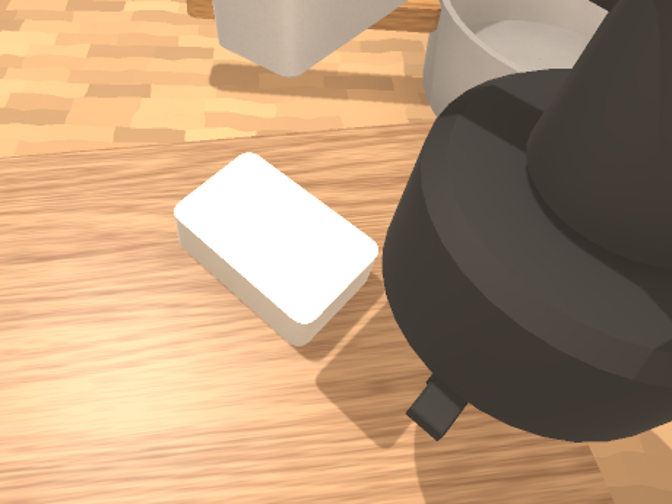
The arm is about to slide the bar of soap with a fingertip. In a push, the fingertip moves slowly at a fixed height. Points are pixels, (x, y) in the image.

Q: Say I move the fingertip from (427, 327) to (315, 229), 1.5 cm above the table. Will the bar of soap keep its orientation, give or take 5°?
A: No.
